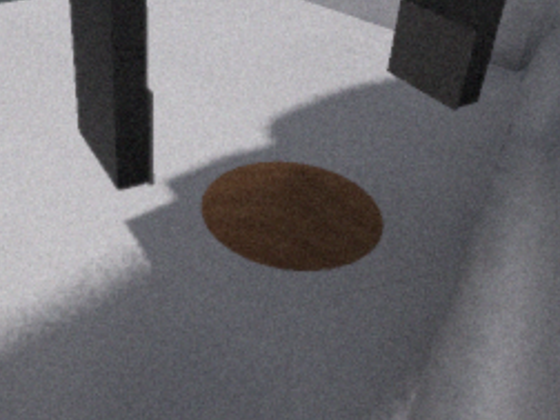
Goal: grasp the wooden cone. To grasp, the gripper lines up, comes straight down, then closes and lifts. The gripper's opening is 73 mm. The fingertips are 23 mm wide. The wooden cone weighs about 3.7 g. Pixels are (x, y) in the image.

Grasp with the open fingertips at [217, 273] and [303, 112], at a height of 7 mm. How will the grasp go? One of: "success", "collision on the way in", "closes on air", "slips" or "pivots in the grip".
slips
